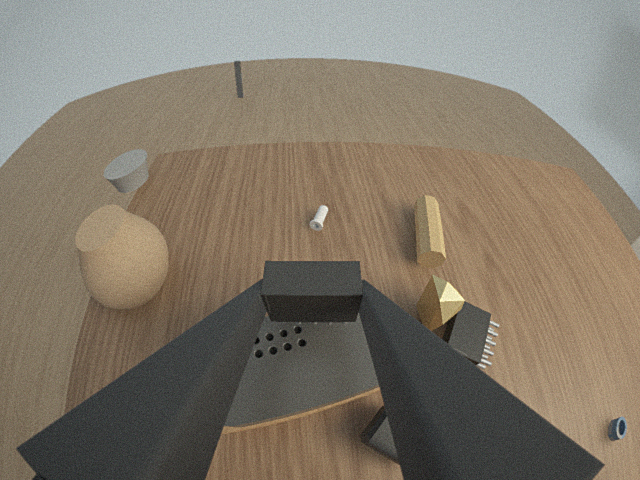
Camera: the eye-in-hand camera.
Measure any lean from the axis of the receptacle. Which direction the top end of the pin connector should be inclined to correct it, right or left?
It should be inclined to the right.
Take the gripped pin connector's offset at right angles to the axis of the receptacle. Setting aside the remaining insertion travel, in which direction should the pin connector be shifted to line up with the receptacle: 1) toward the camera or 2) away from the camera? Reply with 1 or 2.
1
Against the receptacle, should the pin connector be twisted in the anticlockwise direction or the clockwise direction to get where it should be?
anticlockwise
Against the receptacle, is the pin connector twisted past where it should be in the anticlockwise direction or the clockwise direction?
clockwise
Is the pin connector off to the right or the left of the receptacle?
It's off to the right.
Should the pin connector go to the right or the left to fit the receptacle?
It should go to the left.
